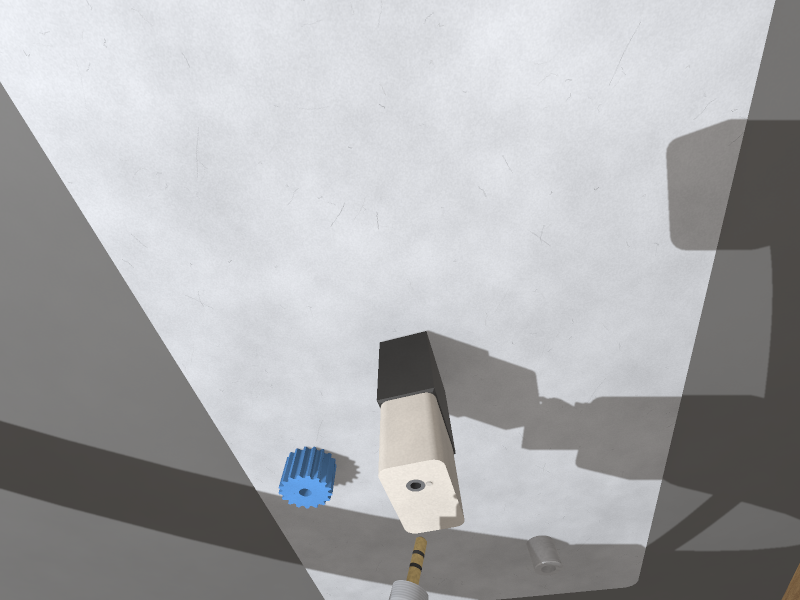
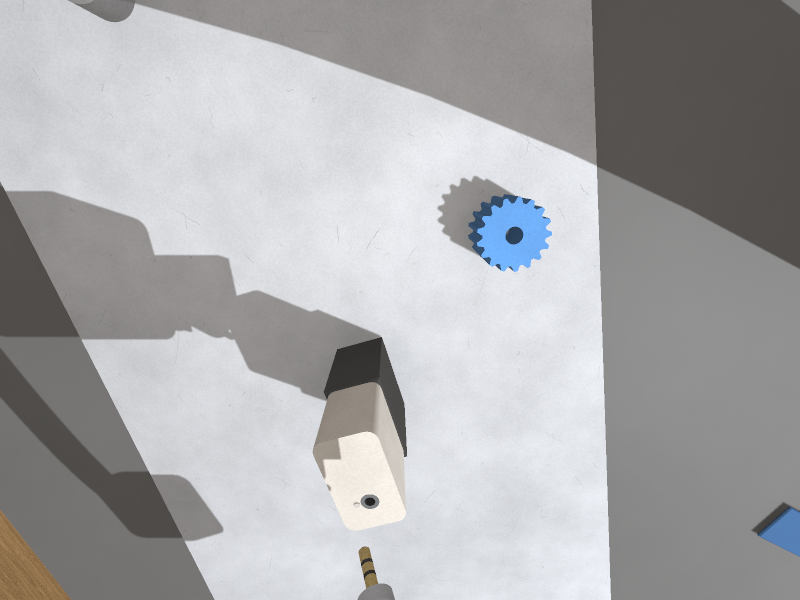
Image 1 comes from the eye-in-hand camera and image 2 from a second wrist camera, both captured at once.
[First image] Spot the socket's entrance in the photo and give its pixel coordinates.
(415, 485)

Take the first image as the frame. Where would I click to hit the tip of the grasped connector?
(421, 539)

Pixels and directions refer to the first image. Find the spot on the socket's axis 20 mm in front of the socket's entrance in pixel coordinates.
(419, 548)

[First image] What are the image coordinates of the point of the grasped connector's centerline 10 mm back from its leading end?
(413, 575)

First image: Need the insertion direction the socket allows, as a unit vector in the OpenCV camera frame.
[0.00, -0.49, 0.87]

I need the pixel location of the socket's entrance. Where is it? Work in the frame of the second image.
(369, 501)

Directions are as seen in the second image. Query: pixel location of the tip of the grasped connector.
(363, 549)

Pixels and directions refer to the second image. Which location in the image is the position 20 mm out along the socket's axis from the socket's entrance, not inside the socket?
(366, 557)

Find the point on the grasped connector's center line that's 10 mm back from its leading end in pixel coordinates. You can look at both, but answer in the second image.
(371, 582)

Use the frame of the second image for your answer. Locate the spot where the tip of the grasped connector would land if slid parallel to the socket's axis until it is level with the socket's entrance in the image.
(367, 502)

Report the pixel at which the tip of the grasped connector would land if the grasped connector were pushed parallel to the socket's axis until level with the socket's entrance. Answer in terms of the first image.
(418, 485)

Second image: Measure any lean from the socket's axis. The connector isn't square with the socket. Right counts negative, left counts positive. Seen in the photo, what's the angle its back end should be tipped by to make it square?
17°

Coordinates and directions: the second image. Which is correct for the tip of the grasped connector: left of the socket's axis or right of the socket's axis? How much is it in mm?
left, 1 mm
